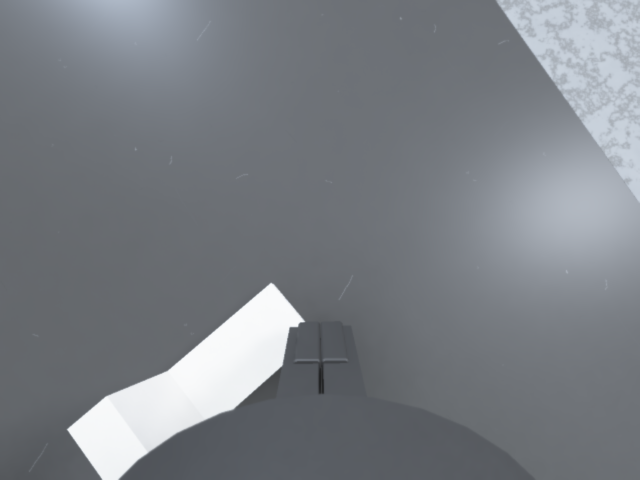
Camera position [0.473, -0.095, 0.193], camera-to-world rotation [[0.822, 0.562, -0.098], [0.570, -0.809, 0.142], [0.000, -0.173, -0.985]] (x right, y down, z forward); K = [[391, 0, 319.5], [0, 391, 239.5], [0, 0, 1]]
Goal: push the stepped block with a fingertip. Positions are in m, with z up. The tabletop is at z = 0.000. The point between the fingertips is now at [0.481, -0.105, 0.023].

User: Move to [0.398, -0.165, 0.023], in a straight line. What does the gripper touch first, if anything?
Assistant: The stepped block

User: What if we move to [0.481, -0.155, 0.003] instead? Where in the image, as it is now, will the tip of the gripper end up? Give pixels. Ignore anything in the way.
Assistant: [257, 427]

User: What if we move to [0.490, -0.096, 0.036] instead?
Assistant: [353, 336]

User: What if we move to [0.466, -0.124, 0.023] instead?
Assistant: [266, 356]

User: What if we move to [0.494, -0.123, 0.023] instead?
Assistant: [322, 395]
